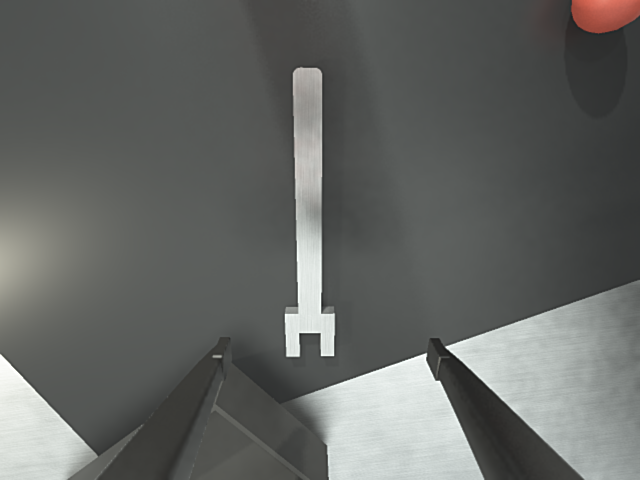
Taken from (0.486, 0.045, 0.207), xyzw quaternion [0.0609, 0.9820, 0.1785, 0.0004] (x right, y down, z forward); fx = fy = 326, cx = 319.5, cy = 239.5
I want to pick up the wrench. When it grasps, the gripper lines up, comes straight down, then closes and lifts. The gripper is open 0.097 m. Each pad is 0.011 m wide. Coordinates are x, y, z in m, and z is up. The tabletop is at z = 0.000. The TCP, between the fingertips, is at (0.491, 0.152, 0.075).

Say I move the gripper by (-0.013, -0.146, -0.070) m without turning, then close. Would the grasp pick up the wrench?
No

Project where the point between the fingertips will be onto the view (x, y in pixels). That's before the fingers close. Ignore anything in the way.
(317, 39)

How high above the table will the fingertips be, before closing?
0.005 m

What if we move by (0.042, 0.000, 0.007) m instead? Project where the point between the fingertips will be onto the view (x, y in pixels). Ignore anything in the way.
(242, 368)

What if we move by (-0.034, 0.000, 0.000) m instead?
(398, 341)

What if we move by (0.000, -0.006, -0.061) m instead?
(324, 280)
